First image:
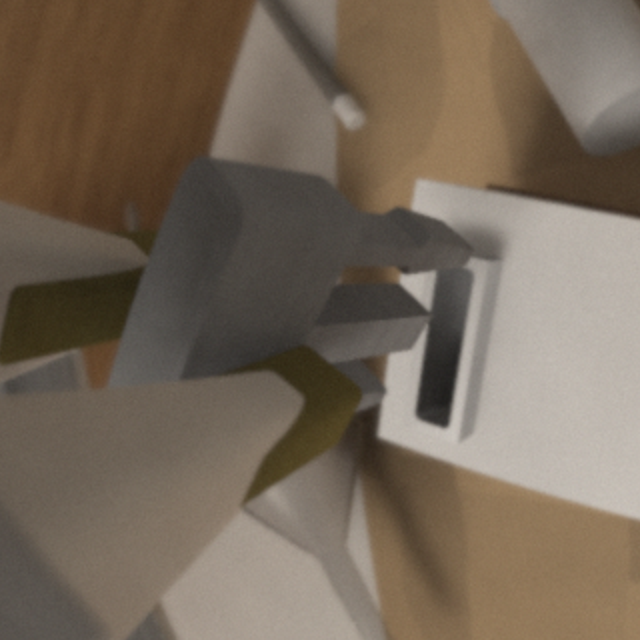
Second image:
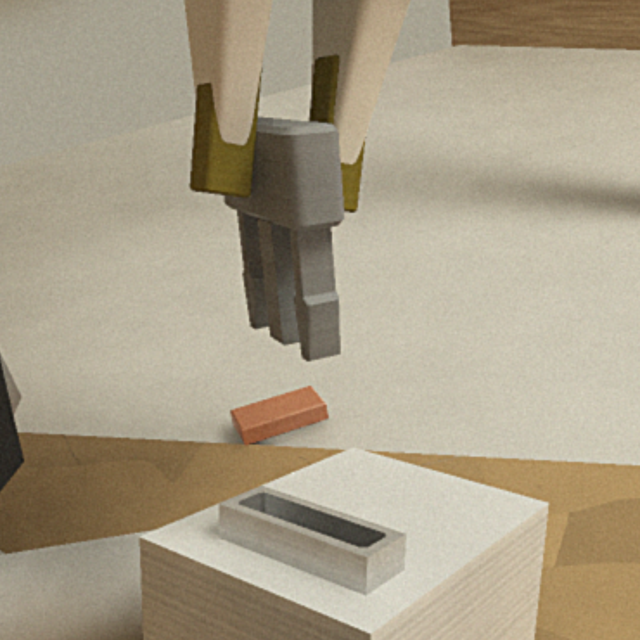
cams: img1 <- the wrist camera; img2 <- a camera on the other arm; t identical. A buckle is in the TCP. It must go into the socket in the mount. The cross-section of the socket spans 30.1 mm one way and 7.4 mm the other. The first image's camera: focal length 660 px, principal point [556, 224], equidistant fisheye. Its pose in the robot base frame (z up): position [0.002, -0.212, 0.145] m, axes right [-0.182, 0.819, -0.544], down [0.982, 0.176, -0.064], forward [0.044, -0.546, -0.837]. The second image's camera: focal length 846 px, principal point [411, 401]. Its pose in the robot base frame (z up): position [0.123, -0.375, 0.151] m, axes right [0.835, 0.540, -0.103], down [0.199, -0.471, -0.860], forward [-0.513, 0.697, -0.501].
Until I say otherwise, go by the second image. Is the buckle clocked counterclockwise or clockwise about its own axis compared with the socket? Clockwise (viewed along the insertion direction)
Clockwise
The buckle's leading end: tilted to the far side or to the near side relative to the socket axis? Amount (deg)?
5° to the far side
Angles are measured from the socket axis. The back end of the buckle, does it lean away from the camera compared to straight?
No
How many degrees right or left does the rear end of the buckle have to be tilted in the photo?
6° right.
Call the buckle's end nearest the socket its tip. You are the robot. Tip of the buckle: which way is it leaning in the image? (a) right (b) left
a
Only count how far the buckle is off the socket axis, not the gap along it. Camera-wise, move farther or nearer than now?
Nearer
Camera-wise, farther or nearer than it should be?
Farther
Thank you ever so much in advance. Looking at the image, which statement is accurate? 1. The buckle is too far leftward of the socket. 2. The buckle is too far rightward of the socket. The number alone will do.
1
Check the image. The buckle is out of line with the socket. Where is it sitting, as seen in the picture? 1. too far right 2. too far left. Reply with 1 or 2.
2
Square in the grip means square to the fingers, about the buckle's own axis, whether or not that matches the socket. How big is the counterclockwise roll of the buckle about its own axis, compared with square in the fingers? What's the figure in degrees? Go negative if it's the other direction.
-2
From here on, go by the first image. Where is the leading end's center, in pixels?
[407, 316]
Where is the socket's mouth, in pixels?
[443, 347]
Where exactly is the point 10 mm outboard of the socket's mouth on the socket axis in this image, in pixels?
[416, 357]
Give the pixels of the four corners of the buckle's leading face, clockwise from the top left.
[440, 218], [476, 249], [379, 405], [349, 373]
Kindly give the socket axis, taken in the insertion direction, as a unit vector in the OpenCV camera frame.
[0.29, 0.01, 0.96]
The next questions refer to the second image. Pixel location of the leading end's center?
[293, 339]
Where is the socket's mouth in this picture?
[310, 518]
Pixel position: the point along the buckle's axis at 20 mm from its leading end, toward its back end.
[282, 232]
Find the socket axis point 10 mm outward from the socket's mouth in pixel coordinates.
[311, 466]
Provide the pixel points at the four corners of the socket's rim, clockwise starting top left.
[235, 502], [262, 491], [389, 534], [364, 549]
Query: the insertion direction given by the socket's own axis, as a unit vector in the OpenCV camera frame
[-0.05, 0.96, 0.28]
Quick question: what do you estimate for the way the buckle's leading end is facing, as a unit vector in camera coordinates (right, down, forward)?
[0.04, 0.92, 0.38]
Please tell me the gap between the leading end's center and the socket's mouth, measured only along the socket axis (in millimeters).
30.2
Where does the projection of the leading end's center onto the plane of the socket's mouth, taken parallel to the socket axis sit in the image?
[290, 489]
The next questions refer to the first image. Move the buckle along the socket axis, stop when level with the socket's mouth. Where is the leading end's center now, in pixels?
[494, 295]
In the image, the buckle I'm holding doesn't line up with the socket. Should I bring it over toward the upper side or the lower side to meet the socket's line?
lower
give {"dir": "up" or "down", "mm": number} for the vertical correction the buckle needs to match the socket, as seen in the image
{"dir": "down", "mm": 6.1}
